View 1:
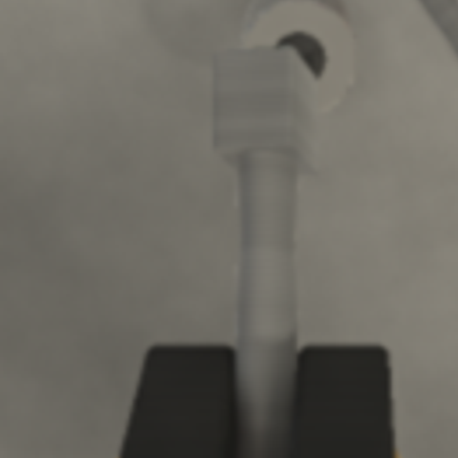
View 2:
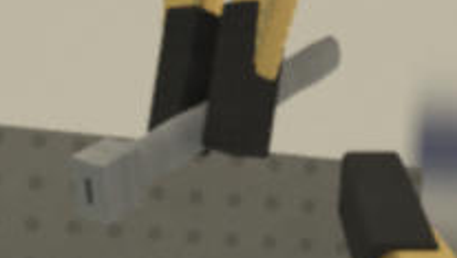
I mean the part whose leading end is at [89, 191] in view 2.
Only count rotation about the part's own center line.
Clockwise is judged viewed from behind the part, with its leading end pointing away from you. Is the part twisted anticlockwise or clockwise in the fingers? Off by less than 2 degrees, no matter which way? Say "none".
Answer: Anticlockwise
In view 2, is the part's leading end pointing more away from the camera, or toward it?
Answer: Toward
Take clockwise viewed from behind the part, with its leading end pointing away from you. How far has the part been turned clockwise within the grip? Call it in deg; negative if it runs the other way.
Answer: -11
